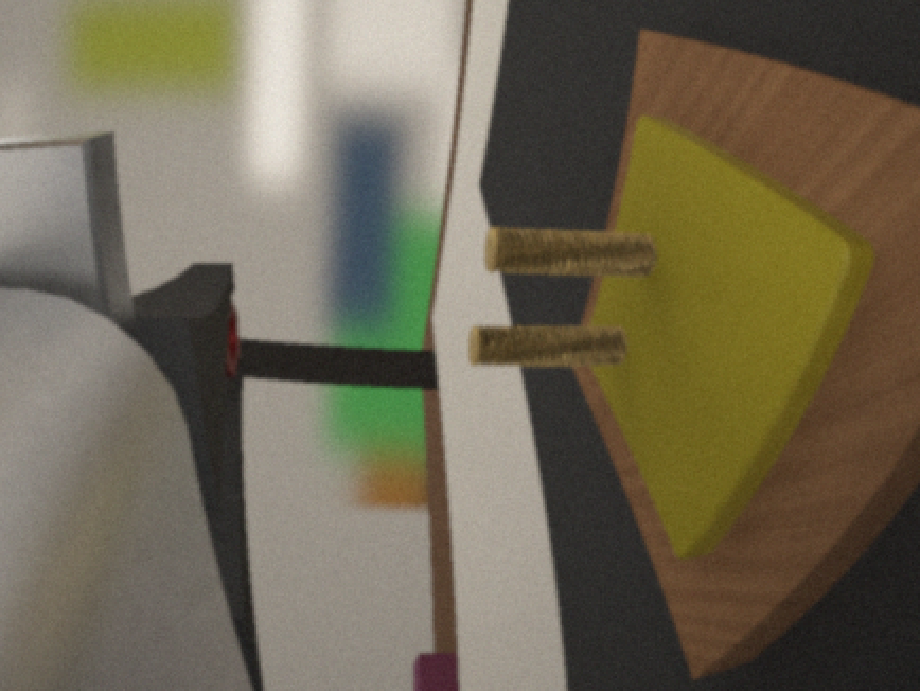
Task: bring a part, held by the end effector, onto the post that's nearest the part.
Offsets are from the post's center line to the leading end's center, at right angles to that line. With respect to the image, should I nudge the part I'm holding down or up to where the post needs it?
up
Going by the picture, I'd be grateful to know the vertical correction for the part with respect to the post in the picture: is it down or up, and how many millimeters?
Up, 1 mm
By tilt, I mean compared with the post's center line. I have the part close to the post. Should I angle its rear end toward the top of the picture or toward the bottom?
Top
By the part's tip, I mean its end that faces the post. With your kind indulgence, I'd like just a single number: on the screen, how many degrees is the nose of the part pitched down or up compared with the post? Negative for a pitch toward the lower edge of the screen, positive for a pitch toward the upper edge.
+5°
